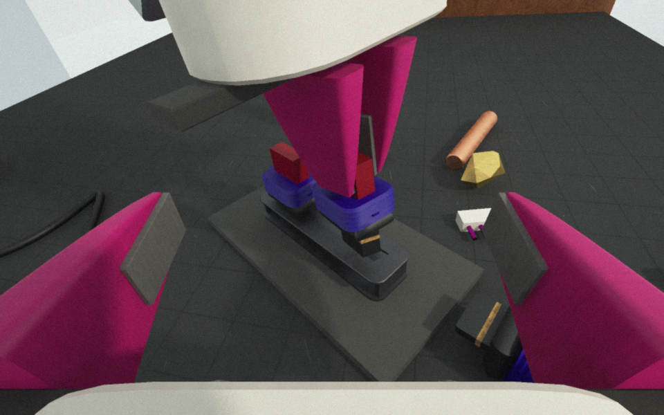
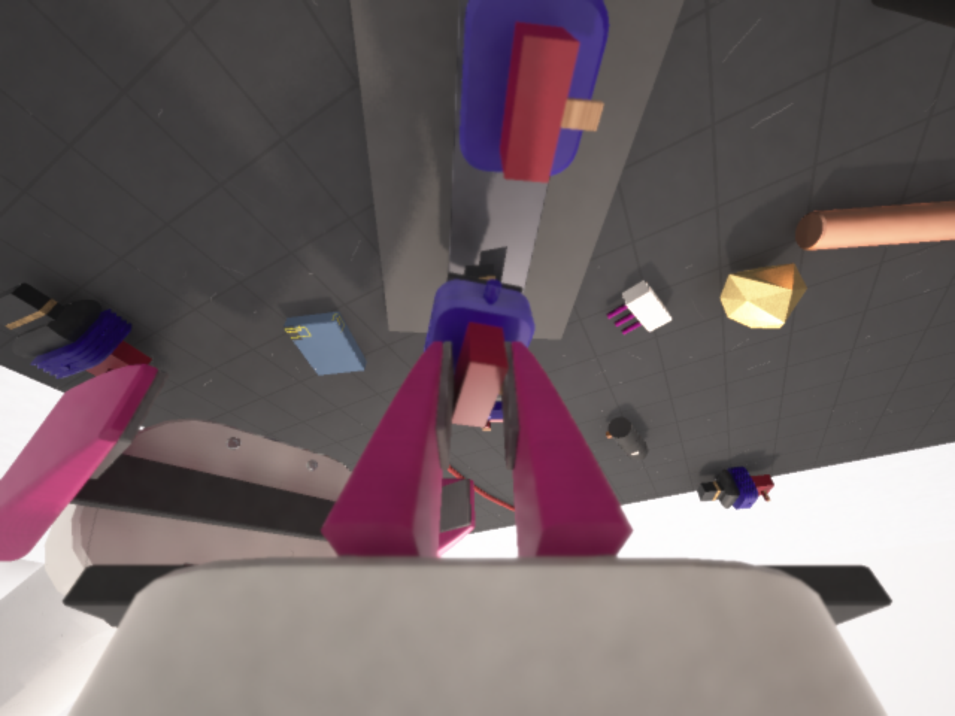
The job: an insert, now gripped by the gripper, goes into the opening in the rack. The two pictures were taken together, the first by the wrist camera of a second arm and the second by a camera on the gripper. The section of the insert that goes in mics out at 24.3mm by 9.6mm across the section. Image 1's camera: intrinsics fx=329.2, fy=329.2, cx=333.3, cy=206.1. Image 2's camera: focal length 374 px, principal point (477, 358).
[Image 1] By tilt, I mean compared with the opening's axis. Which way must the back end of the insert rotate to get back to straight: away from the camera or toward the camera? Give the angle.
Toward the camera, 5°
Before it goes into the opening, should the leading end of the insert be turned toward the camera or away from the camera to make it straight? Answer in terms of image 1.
away
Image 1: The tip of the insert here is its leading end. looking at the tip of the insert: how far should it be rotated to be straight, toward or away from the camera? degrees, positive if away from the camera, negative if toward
+5°
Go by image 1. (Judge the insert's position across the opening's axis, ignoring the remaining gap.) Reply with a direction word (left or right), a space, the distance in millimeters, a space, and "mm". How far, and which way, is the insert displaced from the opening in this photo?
left 4.0 mm
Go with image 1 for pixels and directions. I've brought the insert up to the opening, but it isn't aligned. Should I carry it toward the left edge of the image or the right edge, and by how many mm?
The right edge, 4.0 mm
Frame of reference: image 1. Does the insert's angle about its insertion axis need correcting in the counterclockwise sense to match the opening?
Yes.
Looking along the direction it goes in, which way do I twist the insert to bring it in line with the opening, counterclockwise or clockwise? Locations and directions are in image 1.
Twist it 9° counterclockwise.
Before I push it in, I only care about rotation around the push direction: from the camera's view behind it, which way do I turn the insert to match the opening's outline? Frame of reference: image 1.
Counterclockwise
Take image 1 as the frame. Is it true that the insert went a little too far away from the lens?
No
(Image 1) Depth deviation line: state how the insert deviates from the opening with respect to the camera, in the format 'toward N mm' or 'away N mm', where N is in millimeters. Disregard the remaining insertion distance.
toward 6.1 mm
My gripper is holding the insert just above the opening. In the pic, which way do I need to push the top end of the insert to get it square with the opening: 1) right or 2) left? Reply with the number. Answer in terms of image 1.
1
